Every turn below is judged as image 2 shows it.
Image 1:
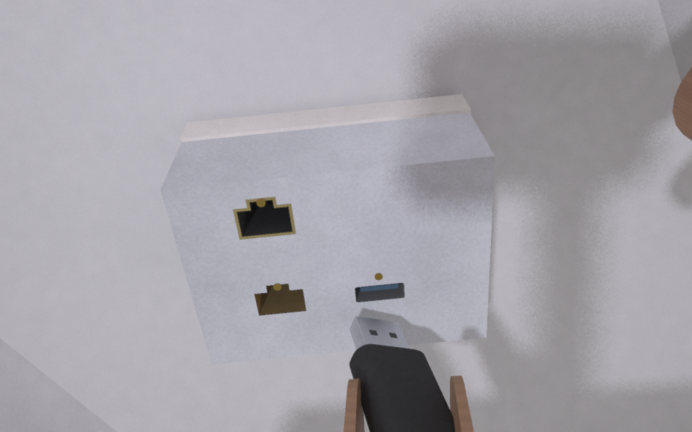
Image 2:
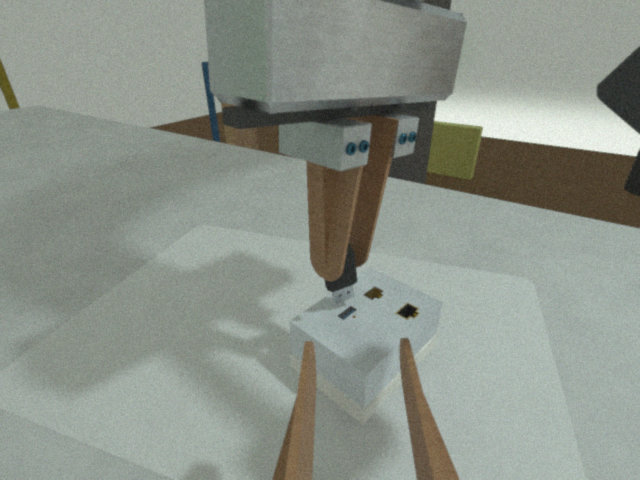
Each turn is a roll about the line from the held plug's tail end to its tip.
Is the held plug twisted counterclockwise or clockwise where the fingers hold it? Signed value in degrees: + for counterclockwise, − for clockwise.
-25.7

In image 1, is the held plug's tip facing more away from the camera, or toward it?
away

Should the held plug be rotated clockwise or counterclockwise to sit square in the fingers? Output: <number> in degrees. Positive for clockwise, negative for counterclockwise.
-25.7
